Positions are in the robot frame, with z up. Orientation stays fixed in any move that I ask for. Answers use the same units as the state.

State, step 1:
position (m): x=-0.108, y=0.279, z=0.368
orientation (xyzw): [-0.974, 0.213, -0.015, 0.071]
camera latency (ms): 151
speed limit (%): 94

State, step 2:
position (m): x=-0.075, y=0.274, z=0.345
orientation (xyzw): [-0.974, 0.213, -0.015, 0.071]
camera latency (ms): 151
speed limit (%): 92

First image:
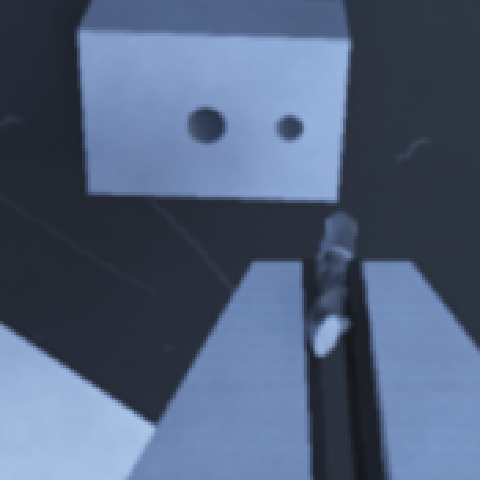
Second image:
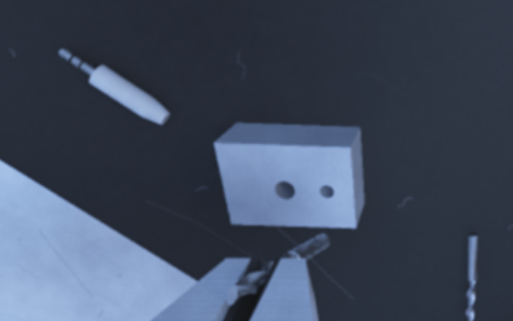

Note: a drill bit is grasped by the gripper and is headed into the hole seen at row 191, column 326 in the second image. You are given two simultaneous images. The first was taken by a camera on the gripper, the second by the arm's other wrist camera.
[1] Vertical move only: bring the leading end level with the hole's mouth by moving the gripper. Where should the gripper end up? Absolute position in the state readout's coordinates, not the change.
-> x=-0.075, y=0.274, z=0.304
